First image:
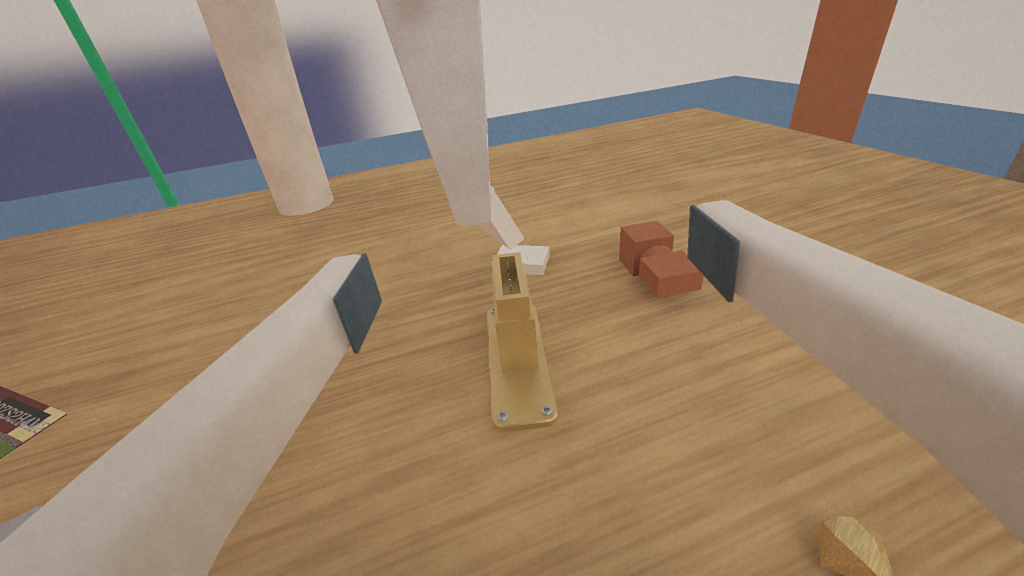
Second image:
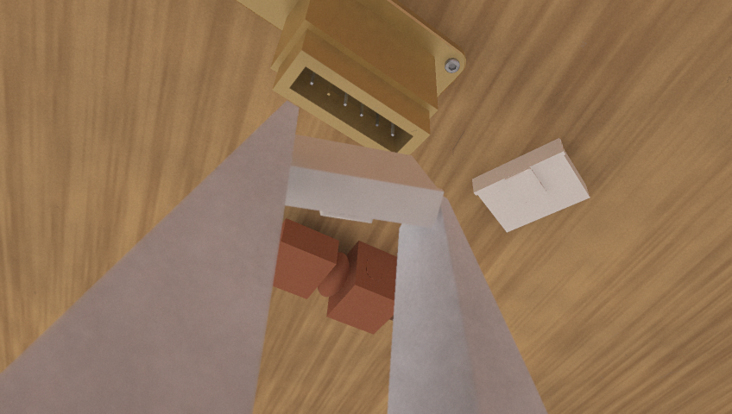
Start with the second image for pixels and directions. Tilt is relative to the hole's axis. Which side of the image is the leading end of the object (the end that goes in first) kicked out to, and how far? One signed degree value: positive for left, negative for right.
8.5°

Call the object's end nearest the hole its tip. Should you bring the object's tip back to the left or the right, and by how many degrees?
The right, 8.5°

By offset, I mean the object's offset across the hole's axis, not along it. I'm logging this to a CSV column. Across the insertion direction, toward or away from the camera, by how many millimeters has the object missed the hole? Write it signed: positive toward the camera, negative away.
3.6

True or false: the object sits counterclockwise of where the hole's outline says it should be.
True.

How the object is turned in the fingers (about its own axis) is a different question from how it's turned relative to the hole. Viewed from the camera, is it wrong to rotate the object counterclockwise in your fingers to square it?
Yes

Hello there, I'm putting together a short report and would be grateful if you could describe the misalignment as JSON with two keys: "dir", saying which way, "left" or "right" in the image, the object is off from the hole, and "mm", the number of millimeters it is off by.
{"dir": "left", "mm": 2.7}

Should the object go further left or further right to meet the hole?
right

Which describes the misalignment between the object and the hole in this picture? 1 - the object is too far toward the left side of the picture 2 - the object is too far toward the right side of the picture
1

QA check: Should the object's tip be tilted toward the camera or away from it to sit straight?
The tip should be tilted 23.2° toward the camera.

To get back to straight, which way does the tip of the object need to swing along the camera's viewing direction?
Toward the camera
